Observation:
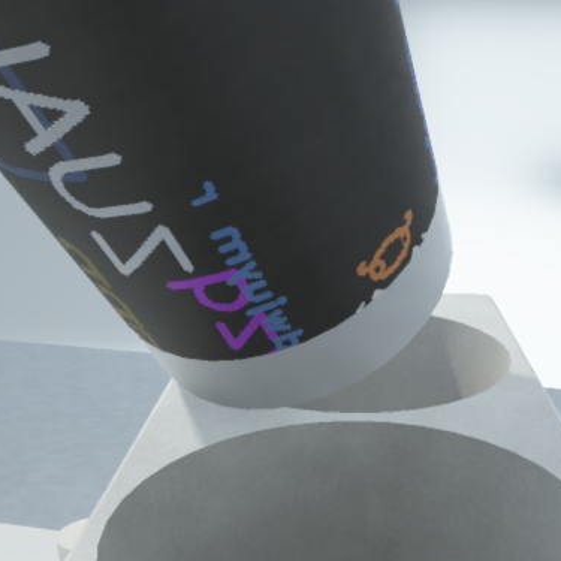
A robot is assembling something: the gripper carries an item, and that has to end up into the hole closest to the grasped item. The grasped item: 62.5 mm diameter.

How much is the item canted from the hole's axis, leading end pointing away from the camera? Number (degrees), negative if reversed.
30
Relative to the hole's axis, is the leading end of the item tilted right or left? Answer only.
right
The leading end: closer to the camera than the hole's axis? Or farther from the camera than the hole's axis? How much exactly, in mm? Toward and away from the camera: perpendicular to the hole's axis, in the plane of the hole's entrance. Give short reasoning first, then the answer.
Leading end at (299, 284), hole at (356, 351)
Gap along the axis ≈ 16.6 mm
Pushed straight in, it lands at (303, 365)
Its miss has a component of 14.1 px closer to the camera
Scale that way ≈ 1.56 px/mm
Offset = 14.1 / 1.56 = 9.0 mm
=> 9.0 mm closer
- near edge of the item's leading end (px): (325, 394)
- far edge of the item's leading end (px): (278, 194)
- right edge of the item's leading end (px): (443, 248)
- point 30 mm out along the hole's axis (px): (356, 204)
